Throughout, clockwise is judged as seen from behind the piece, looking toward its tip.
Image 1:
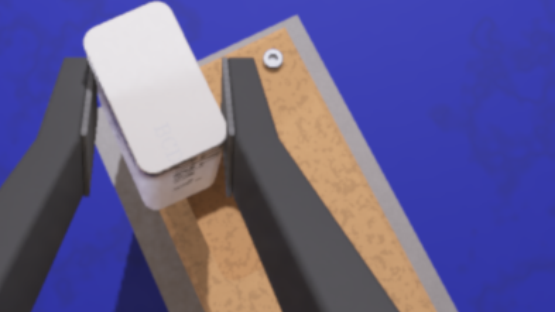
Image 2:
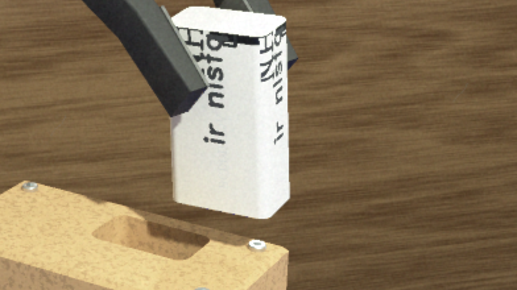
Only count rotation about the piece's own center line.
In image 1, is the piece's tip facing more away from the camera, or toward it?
Away

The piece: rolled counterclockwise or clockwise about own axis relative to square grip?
Counterclockwise
